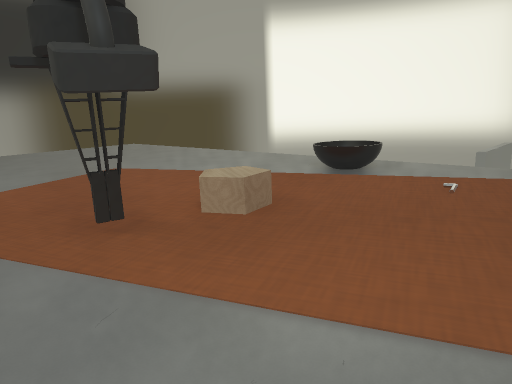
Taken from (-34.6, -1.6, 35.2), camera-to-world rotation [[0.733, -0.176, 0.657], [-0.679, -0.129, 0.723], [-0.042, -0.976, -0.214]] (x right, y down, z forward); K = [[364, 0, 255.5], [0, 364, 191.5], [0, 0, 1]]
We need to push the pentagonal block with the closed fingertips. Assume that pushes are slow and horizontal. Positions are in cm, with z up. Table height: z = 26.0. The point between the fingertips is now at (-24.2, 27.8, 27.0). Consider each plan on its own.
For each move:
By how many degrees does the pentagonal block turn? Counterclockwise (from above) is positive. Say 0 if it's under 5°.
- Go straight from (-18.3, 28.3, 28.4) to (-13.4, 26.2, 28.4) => 19
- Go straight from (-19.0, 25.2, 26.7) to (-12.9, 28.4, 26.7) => -39
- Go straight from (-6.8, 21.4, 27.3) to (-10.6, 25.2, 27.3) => 0
